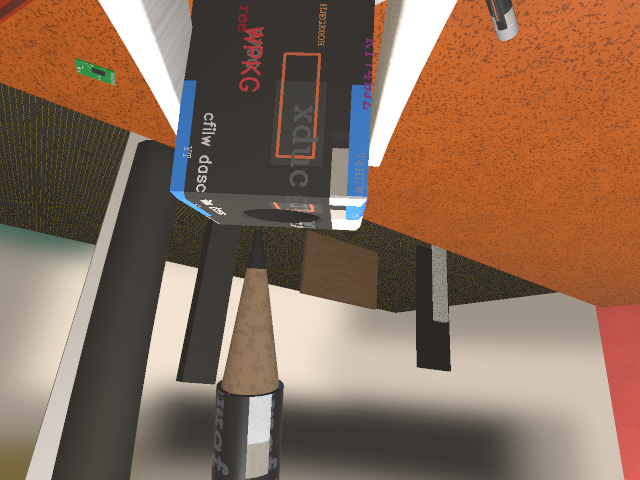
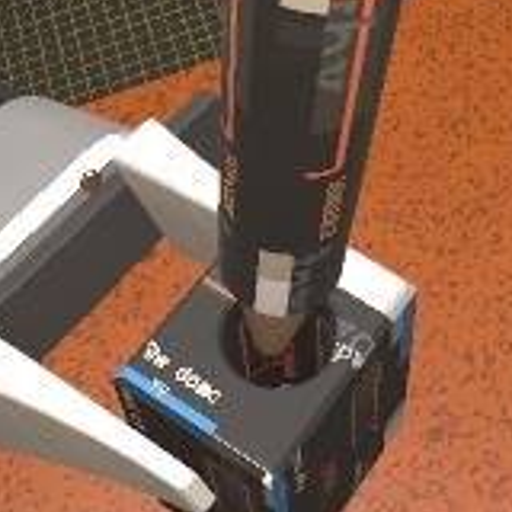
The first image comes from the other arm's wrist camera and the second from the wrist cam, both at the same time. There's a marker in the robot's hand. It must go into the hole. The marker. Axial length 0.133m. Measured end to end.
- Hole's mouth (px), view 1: (282, 218)
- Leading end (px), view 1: (258, 230)
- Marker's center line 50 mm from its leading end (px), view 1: (248, 427)
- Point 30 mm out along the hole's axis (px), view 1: (272, 340)
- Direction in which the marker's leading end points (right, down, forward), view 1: [0.04, -1.00, 0.05]
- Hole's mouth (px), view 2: (279, 332)
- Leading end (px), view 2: (268, 362)
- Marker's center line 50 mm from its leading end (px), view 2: (285, 221)
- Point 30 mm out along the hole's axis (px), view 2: (270, 243)
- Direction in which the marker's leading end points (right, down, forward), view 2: [-0.17, 0.51, 0.85]
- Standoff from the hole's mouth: 3 mm
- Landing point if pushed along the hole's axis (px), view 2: (269, 370)
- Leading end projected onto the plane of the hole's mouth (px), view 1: (259, 219)
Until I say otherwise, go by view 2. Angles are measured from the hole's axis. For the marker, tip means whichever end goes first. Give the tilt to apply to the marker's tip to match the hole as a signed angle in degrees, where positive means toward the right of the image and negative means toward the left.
+5°
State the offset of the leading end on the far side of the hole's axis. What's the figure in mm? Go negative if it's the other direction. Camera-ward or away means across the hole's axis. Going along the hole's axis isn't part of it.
-6
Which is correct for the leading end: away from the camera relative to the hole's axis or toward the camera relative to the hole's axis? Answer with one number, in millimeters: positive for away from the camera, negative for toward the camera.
-6
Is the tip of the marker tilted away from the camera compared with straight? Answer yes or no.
yes
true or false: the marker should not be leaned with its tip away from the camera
true
